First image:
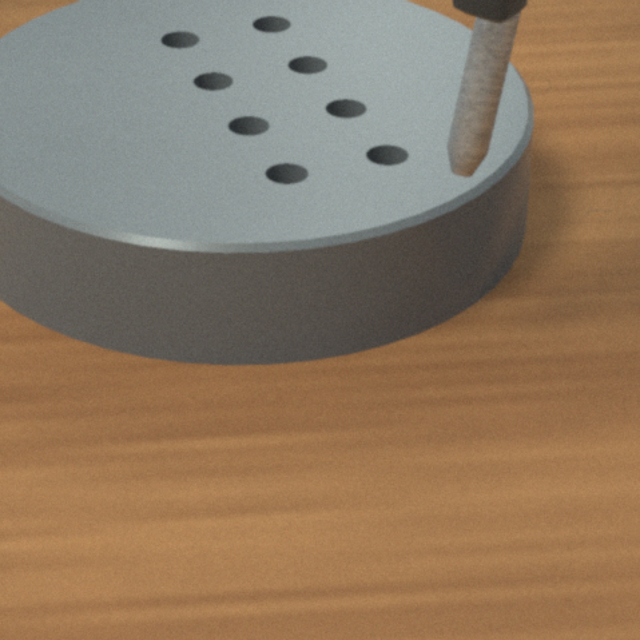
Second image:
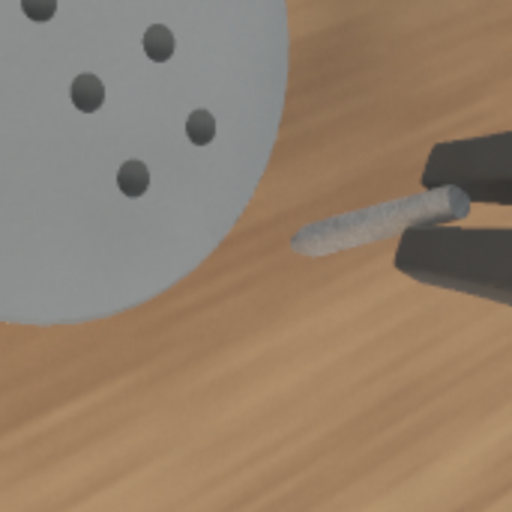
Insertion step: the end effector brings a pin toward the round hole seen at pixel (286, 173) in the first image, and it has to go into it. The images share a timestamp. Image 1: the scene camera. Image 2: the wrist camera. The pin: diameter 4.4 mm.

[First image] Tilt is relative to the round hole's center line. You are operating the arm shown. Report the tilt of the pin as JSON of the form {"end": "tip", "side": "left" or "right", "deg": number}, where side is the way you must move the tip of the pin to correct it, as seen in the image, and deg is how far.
{"end": "tip", "side": "right", "deg": 10}

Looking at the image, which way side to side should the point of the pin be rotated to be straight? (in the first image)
Right

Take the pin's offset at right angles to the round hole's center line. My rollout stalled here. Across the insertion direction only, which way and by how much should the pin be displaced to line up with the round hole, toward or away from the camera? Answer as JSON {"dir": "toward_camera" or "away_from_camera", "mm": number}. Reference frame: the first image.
{"dir": "away_from_camera", "mm": 12}

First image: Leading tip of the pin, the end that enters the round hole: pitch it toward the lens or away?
Away

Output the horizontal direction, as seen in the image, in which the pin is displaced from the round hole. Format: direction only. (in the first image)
right

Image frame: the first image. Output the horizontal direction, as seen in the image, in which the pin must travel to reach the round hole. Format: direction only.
left

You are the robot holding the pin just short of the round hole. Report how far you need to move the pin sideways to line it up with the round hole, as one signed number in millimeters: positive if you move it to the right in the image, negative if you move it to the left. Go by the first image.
-19 mm
